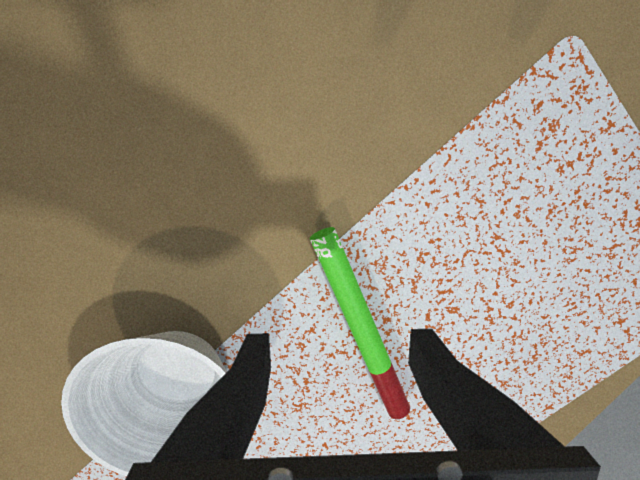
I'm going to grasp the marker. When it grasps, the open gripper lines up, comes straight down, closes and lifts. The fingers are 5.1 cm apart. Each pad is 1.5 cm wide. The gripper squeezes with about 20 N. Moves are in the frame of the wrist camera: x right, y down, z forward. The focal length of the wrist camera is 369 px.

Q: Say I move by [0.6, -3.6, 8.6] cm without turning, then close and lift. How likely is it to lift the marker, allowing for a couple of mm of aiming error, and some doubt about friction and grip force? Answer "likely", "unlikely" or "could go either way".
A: likely
